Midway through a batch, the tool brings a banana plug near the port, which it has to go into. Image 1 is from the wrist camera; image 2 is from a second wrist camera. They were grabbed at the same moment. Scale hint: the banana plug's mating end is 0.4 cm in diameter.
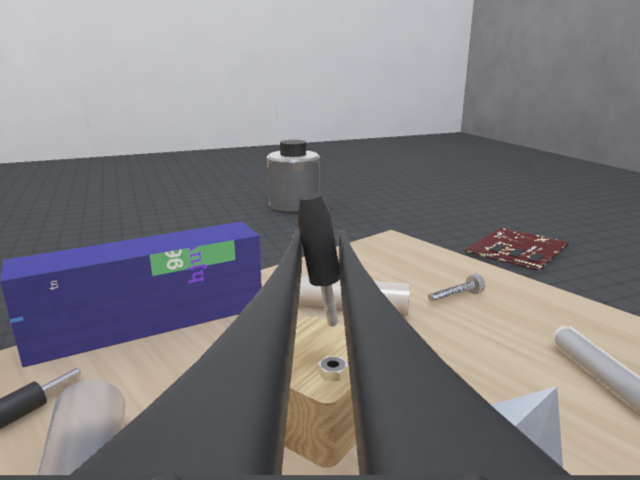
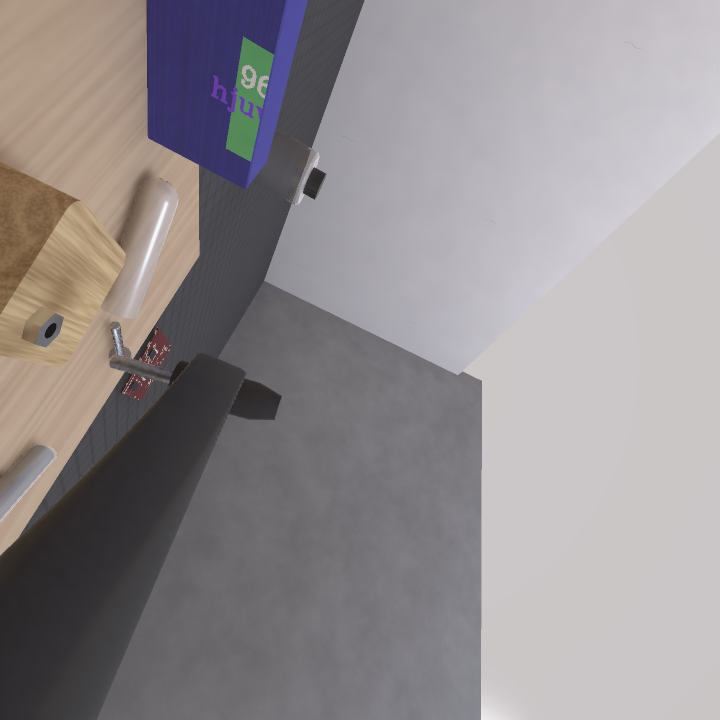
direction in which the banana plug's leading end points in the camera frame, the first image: [0.16, 0.92, 0.36]
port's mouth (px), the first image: [333, 364]
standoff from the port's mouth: 17.7 mm
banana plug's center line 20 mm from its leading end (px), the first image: [324, 273]
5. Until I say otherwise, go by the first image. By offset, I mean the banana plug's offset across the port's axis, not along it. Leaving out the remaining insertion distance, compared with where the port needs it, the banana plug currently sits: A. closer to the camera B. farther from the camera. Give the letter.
A
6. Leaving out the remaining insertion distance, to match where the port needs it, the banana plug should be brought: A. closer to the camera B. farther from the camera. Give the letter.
B
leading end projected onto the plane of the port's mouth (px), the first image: [332, 367]
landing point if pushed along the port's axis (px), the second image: [46, 332]
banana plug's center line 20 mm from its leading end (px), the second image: [183, 380]
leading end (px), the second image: [111, 360]
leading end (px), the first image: [333, 324]
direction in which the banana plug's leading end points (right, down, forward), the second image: [-0.95, -0.29, -0.11]
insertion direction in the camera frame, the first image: [0.00, 0.93, 0.36]
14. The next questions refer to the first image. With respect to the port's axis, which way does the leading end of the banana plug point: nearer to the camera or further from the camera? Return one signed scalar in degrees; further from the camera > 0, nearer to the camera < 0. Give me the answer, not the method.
0.8
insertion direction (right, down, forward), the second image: [-0.89, -0.42, -0.18]
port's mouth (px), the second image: [50, 330]
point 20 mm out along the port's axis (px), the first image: [333, 316]
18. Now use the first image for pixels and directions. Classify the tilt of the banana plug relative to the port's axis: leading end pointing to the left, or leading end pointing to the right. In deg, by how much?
9.4° right
